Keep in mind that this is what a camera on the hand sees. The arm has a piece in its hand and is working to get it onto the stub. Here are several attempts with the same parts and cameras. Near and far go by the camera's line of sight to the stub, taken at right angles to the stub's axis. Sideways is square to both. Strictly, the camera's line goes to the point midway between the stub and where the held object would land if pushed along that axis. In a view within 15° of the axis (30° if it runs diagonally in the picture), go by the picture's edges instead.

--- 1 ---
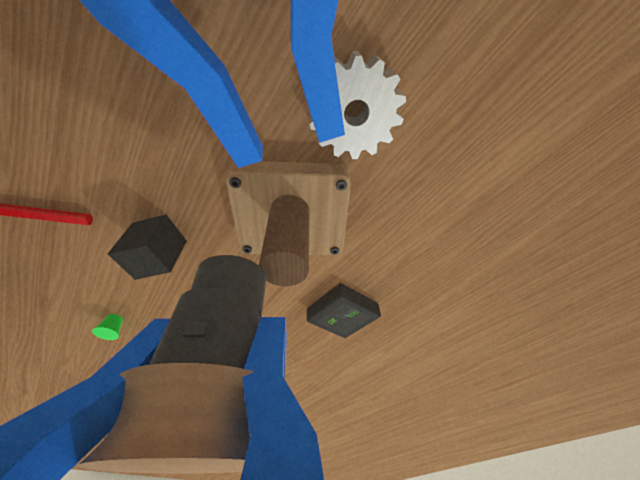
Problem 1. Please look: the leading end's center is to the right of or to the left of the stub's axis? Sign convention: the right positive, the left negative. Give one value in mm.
-22.0
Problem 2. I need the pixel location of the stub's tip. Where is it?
(283, 270)
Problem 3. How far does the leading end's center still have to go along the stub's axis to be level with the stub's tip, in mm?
1.9 mm

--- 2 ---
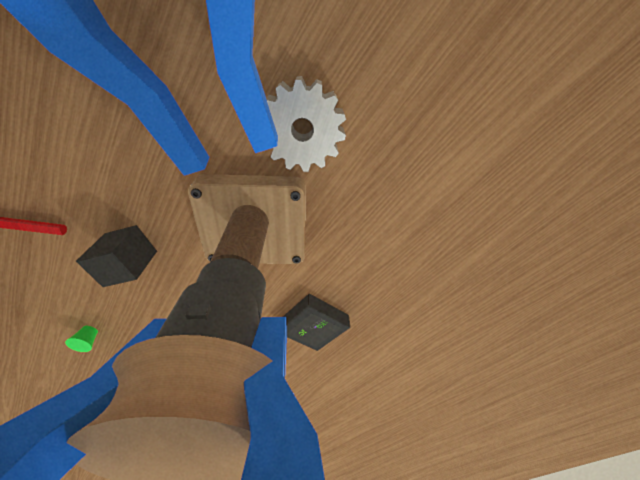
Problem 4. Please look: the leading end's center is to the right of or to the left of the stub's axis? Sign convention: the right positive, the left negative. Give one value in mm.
+1.7
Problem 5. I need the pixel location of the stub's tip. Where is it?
(232, 272)
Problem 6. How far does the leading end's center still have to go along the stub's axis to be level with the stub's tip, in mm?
6.9 mm

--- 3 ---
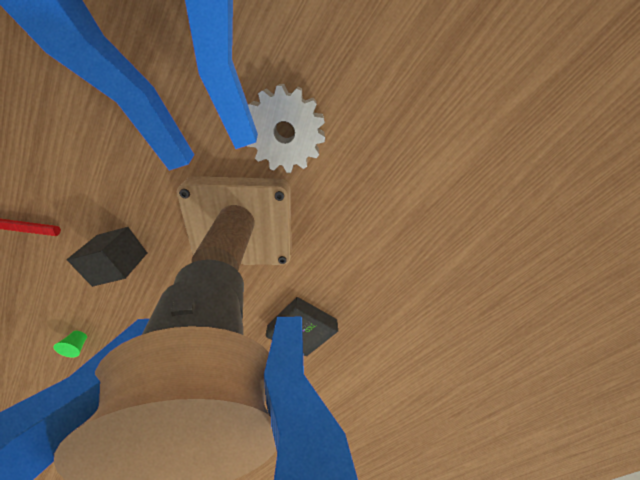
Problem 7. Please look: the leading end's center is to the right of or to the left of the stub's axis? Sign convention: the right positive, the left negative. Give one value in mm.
+1.9
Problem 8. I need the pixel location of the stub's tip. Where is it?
(215, 265)
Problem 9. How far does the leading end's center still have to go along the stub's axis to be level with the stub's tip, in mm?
13.2 mm

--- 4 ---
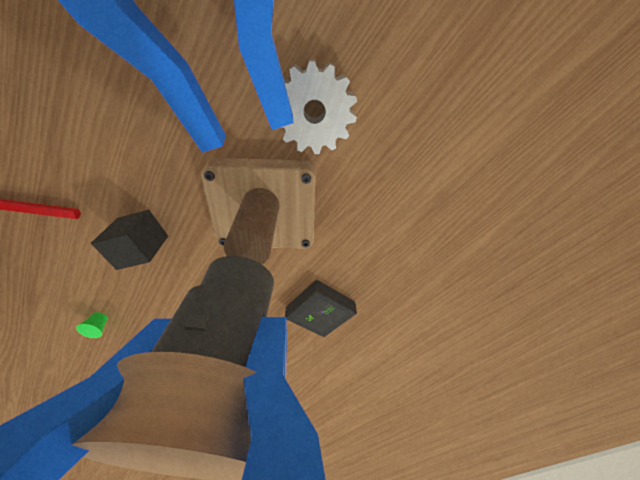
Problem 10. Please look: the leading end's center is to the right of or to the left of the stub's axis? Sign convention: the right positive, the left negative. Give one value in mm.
+1.2
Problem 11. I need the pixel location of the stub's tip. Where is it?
(247, 250)
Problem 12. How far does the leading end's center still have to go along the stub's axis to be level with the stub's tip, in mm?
16.5 mm

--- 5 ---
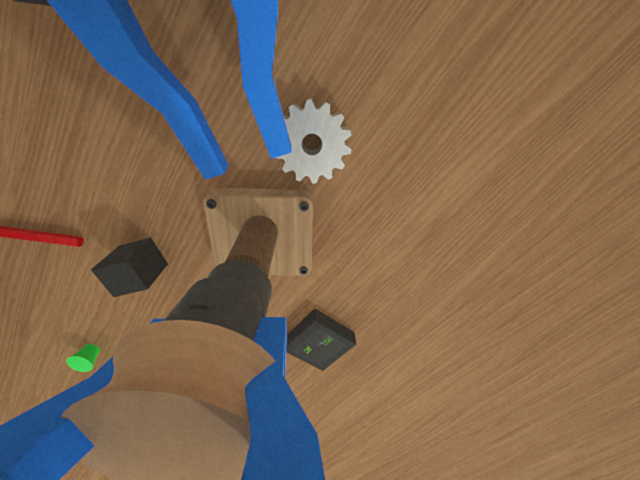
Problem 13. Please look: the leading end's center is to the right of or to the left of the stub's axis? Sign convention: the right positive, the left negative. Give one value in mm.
0.0
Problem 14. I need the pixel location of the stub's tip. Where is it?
(244, 274)
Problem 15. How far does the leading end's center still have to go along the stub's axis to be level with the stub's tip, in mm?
10.6 mm

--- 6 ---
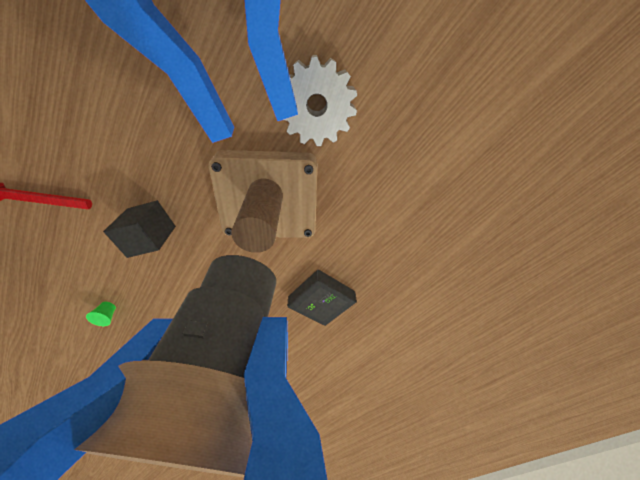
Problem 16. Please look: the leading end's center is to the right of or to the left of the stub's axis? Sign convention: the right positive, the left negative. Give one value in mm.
+0.9
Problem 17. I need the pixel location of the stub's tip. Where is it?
(253, 235)
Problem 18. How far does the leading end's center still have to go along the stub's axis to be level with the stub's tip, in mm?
28.2 mm

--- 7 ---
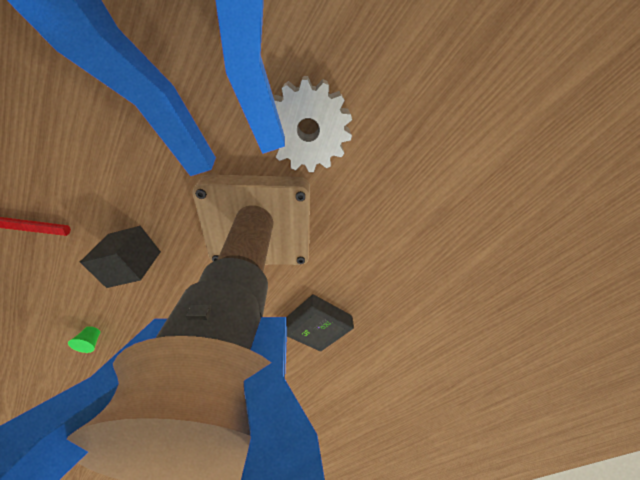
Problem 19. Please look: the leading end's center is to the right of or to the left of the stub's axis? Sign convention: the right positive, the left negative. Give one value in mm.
0.0
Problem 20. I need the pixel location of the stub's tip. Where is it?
(238, 273)
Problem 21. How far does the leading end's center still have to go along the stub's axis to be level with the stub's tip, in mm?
6.0 mm
